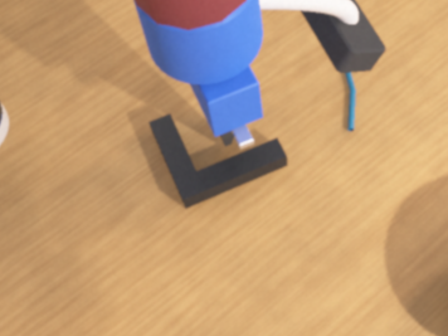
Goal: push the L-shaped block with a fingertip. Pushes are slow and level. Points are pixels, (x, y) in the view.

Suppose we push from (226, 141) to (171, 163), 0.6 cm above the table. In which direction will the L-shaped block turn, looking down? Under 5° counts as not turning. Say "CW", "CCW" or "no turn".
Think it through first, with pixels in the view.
In the view, it goes mostly left.
The center of mass is at (208, 164).
The push's line passes above the center of mass.
Pushing left, above the center of mass, turns it counterclockwise.
Answer: CCW
